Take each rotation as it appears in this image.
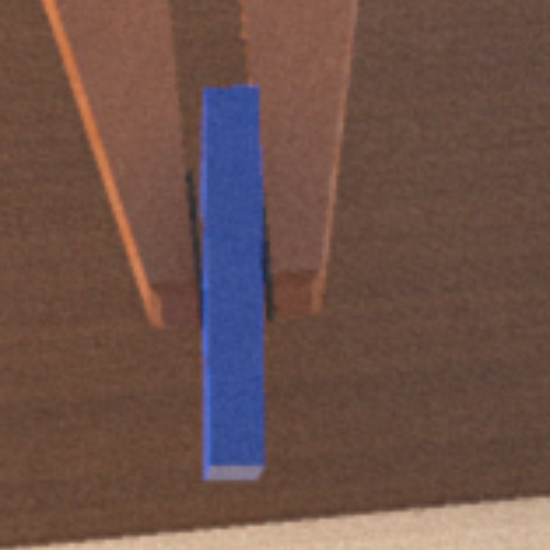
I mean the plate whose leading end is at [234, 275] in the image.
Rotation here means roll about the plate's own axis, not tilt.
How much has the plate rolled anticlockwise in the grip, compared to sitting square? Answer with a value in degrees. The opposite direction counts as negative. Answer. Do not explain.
-5
